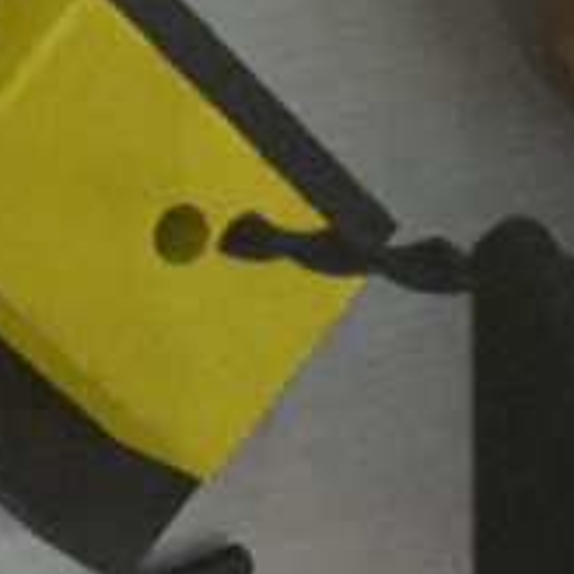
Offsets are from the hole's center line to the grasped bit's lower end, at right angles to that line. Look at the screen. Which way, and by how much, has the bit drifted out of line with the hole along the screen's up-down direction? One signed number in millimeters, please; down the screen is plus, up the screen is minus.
-1.3 mm
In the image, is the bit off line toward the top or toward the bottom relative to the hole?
Toward the top
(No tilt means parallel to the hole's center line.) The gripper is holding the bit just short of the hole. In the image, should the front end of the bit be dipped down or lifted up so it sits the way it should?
up
